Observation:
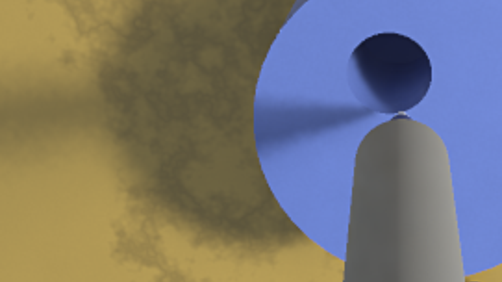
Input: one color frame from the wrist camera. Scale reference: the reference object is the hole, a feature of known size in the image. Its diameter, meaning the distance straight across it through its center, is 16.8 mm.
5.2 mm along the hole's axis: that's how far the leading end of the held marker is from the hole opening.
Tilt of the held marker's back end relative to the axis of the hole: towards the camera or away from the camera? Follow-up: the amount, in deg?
3 degrees towards

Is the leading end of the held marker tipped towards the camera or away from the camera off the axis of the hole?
Away

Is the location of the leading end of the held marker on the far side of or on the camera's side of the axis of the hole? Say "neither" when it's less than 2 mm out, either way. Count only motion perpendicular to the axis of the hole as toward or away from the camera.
Far side

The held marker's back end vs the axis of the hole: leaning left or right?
Right

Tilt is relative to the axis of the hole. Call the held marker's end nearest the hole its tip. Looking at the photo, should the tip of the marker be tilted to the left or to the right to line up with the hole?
To the right.

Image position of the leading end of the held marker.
x=401, y=115

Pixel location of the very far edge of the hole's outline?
x=382, y=113

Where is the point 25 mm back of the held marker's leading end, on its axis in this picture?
x=401, y=158

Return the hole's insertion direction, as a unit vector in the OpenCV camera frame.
[0.00, -0.27, 0.96]

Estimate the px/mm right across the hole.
5.1

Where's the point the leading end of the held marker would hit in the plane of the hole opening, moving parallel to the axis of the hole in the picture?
x=402, y=106

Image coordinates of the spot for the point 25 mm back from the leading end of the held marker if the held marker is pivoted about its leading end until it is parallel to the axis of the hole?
x=394, y=164

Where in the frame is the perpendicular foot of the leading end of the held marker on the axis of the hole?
x=387, y=81
